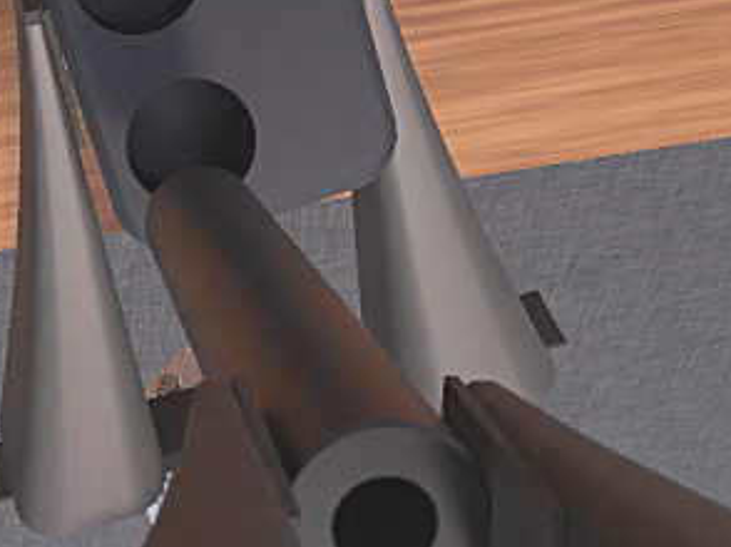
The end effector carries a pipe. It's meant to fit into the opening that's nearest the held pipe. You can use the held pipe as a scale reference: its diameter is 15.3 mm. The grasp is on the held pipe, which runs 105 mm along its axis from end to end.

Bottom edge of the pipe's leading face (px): x=199, y=278
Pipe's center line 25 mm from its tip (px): x=227, y=265
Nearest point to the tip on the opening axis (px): x=203, y=163

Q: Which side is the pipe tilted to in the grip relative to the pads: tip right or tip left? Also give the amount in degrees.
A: 1° left

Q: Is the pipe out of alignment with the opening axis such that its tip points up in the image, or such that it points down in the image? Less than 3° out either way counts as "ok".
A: ok

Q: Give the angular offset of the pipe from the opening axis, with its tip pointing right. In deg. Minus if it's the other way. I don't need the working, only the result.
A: -1

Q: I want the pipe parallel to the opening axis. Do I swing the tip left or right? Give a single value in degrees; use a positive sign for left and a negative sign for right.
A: -1
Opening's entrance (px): x=191, y=143
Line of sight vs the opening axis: 11°
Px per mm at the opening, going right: 7.1

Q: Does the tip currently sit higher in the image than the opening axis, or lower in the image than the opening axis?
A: Lower

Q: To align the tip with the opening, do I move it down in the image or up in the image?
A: Up
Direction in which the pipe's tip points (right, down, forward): [0.00, -0.26, 0.96]
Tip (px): x=201, y=222
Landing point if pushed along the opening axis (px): x=189, y=198
